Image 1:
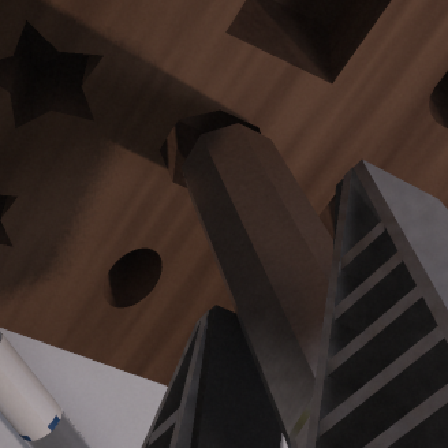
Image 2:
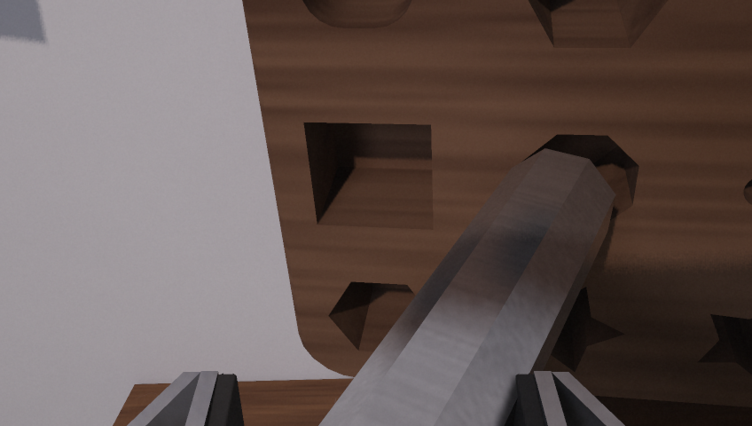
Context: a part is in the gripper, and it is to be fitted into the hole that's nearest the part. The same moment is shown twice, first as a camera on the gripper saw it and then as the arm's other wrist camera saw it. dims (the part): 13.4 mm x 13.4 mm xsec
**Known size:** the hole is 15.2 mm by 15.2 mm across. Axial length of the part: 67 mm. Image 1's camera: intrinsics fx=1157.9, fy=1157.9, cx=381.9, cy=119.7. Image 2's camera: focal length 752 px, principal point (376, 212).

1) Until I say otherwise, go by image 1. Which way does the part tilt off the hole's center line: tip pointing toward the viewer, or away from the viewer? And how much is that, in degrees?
15 degrees away
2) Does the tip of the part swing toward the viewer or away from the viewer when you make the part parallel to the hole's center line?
Toward
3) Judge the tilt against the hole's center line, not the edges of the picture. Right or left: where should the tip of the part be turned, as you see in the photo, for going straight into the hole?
right
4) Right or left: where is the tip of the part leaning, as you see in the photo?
left
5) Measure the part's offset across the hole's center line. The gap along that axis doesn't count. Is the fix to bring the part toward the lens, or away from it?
Away from the lens, 1.7 mm.
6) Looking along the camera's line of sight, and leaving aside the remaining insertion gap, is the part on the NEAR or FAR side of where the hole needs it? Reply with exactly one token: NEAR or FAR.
NEAR
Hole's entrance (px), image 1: (215, 155)
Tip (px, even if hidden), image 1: (230, 168)
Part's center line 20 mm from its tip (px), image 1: (259, 226)
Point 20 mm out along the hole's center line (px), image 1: (209, 243)
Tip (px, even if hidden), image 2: (560, 197)
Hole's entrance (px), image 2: (576, 184)
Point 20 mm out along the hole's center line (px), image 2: (587, 282)
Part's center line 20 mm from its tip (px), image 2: (508, 284)
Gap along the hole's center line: 5.4 mm
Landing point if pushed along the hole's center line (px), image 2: (558, 175)
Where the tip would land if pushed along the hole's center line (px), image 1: (231, 146)
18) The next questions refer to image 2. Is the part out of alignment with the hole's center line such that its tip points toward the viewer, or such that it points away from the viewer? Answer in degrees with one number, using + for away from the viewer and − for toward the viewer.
+7
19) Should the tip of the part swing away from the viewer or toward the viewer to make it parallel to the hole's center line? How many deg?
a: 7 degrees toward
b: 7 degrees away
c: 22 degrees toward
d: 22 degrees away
a
